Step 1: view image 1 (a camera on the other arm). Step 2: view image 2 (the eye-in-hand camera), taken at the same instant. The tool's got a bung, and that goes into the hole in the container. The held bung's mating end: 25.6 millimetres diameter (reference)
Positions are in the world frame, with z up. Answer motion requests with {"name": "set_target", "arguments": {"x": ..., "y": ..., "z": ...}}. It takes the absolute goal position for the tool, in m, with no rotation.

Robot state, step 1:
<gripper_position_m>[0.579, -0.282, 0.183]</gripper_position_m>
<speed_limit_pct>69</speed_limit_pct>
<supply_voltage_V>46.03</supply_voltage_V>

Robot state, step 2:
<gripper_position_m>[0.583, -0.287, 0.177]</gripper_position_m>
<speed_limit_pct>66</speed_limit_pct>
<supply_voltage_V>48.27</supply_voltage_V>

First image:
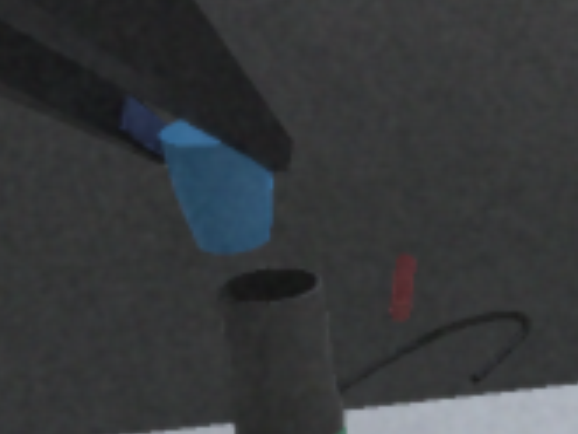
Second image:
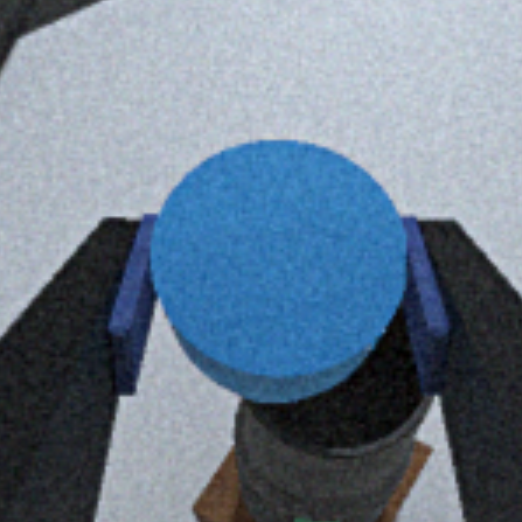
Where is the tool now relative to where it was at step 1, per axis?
[0.004, -0.005, -0.006]

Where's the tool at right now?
[0.583, -0.287, 0.177]

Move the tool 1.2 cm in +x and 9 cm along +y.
{"name": "set_target", "arguments": {"x": 0.595, "y": -0.197, "z": 0.177}}
